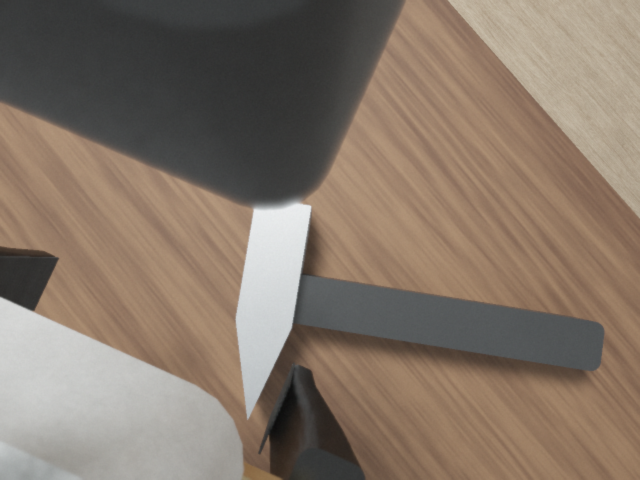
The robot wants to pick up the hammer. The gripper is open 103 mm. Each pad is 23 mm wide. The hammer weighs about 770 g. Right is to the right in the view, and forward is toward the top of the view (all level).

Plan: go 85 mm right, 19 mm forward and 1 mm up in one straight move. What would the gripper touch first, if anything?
Nothing
